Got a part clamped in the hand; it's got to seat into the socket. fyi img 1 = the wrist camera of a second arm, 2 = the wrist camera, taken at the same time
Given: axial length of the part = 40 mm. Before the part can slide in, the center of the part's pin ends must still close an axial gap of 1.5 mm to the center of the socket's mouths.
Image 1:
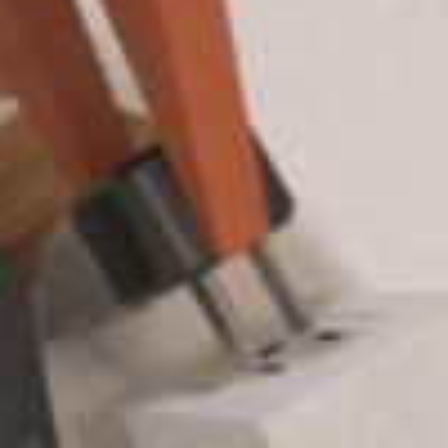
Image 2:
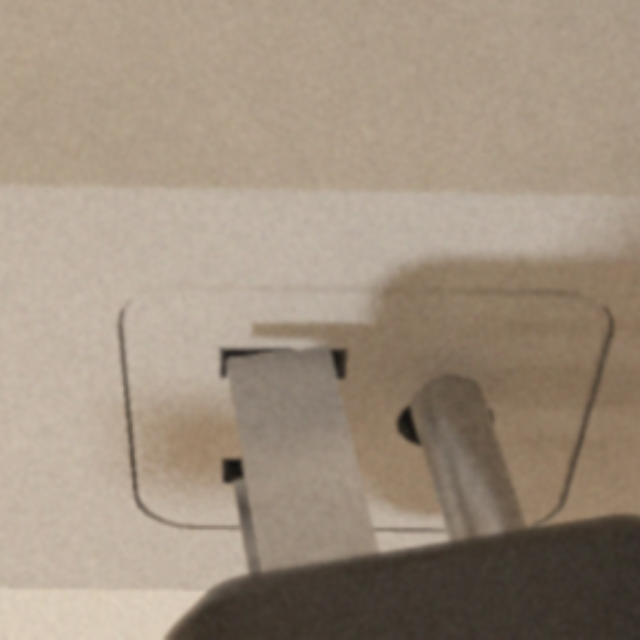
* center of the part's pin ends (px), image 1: [264, 354]
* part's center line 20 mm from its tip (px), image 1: [206, 253]

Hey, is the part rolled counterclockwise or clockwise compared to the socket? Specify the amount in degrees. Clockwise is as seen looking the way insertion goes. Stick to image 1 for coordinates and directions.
1° counterclockwise
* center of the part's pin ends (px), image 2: [356, 406]
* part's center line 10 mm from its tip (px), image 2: [390, 541]

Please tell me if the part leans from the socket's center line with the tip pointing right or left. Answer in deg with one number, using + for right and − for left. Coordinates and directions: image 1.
+7

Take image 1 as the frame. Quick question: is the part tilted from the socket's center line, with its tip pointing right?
yes
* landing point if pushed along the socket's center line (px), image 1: [268, 362]

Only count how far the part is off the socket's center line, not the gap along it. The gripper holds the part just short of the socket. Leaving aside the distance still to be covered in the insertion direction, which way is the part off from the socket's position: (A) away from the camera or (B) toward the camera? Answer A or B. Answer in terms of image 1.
B

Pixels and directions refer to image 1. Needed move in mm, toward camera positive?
-2.1 mm
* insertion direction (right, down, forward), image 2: [0.00, -0.70, 0.71]
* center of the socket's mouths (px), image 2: [357, 421]
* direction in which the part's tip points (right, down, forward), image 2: [-0.18, -0.66, 0.73]

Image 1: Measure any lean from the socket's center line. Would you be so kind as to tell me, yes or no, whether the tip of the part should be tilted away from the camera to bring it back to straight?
Yes
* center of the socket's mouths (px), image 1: [284, 352]
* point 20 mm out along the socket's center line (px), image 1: [239, 247]
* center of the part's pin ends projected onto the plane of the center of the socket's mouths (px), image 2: [355, 387]
